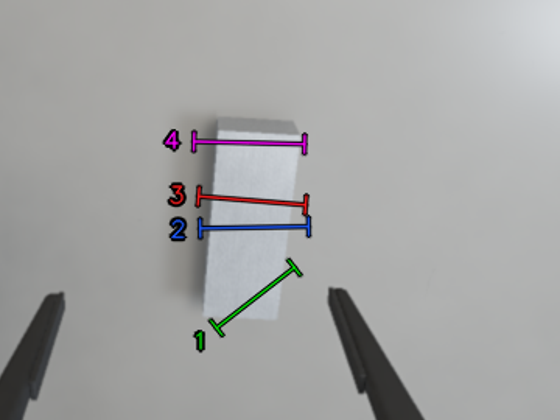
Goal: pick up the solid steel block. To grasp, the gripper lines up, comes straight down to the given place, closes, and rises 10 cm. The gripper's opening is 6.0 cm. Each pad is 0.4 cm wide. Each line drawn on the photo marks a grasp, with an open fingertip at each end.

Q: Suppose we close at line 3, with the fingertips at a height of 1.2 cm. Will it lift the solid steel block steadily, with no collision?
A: Yes
